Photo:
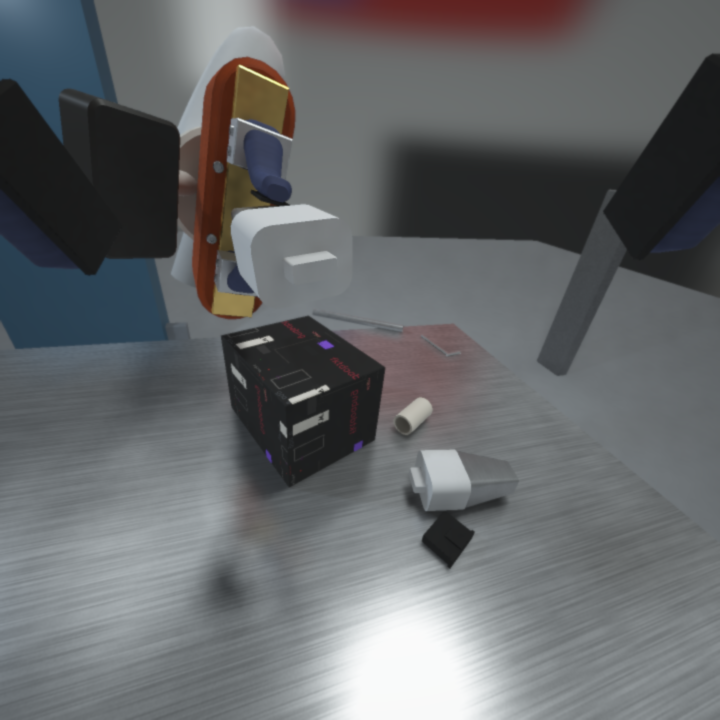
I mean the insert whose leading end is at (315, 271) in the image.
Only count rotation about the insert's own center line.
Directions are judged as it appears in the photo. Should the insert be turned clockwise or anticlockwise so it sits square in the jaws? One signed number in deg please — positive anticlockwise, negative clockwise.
-18

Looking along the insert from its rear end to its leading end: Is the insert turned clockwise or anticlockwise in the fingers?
clockwise

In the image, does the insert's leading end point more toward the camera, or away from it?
toward

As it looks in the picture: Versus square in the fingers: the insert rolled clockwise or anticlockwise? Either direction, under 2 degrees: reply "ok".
anticlockwise
